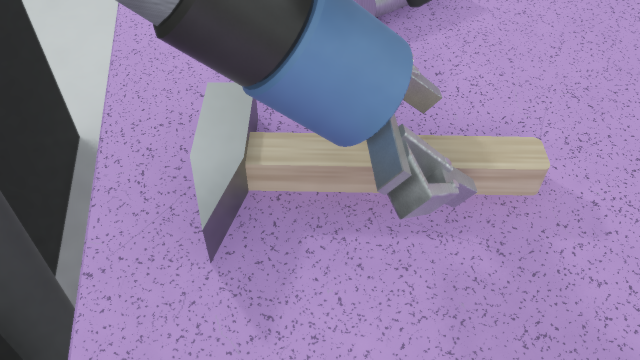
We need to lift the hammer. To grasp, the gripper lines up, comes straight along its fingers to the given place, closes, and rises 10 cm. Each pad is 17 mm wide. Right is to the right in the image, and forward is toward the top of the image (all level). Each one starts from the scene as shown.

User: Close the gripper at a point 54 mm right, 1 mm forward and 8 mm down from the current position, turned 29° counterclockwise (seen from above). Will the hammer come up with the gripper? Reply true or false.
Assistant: false

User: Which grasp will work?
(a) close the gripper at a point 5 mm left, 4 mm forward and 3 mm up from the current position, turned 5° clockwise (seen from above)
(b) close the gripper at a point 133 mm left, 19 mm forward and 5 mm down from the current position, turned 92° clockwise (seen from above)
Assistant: (b)

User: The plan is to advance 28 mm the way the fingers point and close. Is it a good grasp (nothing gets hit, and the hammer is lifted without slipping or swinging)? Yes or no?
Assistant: No

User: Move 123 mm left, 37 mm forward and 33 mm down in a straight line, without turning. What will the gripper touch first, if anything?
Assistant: The hammer

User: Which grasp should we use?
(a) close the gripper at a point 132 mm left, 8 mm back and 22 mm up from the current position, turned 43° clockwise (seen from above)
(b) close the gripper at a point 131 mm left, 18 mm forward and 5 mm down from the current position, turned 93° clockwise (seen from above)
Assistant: (b)
